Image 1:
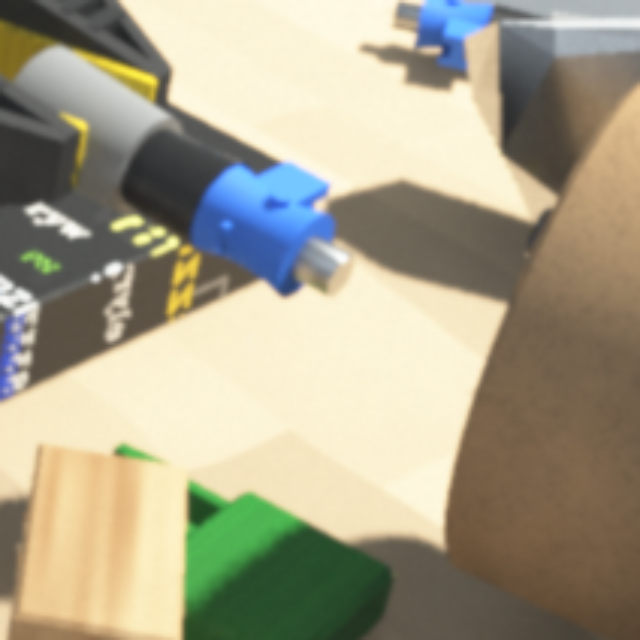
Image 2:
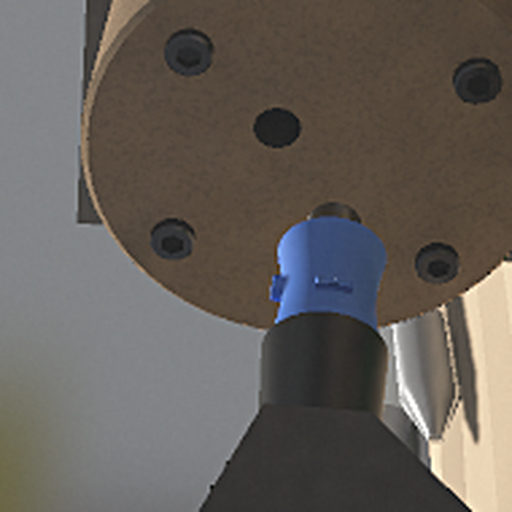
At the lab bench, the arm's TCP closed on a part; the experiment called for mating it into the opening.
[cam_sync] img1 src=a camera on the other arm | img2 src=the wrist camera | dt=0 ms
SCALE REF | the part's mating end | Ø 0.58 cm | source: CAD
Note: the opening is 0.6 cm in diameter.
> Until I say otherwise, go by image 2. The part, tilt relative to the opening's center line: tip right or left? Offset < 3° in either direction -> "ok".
right
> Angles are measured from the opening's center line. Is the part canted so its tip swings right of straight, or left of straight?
Right
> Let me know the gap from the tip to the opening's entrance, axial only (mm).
23
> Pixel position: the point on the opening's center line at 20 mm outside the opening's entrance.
(275, 229)
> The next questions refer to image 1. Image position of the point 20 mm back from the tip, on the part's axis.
(205, 199)
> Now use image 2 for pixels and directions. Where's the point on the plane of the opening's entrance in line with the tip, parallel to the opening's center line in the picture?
(328, 103)
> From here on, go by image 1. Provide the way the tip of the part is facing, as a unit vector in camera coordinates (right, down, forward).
[0.71, 0.46, -0.53]
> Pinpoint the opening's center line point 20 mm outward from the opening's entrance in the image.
(391, 229)
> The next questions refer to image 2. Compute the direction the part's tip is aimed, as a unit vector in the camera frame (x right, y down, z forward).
[0.08, -0.58, 0.81]
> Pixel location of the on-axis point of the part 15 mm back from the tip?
(326, 331)
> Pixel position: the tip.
(334, 220)
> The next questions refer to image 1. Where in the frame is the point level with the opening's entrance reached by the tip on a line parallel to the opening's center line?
(530, 353)
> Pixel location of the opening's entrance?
(557, 293)
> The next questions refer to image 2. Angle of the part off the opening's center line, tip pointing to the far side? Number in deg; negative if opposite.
-7
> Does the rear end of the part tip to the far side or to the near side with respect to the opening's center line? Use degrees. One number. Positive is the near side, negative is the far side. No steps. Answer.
-7
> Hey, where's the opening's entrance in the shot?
(277, 128)
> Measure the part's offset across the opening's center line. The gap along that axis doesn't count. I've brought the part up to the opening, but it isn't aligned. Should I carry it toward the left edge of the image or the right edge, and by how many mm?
The left edge, 6 mm
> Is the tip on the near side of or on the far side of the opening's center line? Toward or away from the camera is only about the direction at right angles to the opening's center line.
near side
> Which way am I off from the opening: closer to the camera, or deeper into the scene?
Closer to the camera.
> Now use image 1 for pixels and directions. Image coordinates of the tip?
(341, 277)
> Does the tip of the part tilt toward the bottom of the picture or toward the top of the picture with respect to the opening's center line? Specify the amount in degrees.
7° down
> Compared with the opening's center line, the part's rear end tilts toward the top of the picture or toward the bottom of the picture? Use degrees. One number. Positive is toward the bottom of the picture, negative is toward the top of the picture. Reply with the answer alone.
-7
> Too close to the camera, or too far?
Too close.
